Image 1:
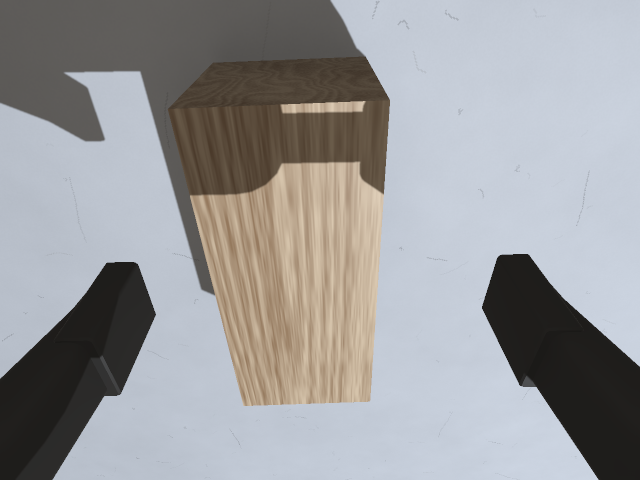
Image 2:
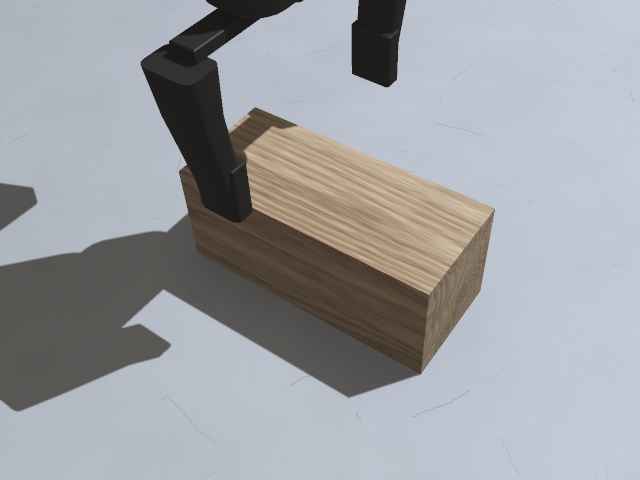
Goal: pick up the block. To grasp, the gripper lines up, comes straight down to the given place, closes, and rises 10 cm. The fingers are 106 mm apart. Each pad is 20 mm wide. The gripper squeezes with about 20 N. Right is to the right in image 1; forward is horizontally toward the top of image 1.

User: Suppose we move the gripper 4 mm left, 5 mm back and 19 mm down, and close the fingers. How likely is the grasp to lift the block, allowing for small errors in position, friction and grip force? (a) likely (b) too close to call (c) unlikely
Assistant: b

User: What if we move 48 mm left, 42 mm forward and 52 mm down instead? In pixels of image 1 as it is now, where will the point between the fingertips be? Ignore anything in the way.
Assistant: [182, 101]

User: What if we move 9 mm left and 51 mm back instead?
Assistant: [295, 386]

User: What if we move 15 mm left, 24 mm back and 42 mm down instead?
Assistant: [282, 263]
